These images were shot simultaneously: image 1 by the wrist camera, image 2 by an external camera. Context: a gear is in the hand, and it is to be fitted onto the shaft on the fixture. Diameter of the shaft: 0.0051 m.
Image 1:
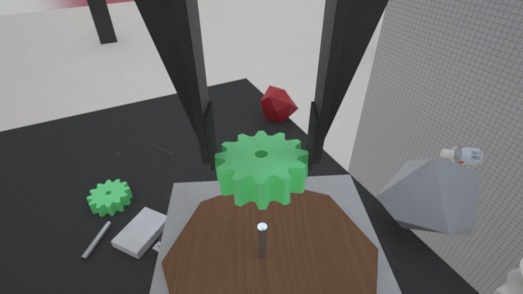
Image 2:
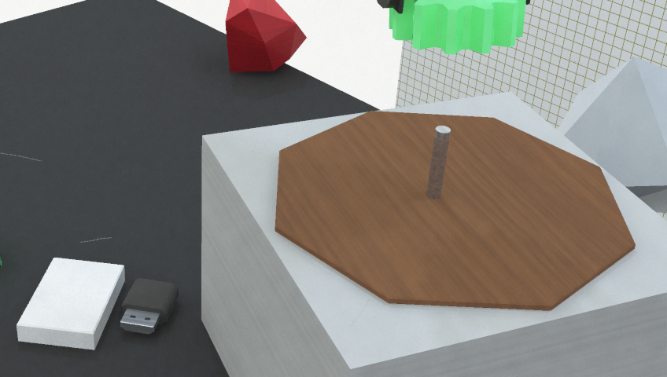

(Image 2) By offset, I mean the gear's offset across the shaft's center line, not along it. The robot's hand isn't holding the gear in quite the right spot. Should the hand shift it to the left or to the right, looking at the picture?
It should shift it to the right.
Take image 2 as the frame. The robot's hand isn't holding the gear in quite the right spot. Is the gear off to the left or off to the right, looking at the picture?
It's off to the left.
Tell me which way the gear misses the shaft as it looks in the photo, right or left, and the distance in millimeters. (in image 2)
Left, 0.6 millimeters
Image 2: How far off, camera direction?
1.1 mm too far from the camera.
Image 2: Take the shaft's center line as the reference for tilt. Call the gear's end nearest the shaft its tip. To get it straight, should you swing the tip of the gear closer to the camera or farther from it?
farther
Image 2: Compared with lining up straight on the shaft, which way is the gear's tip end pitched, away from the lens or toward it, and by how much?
Toward the lens, 4°
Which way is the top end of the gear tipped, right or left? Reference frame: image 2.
It's tipped left.
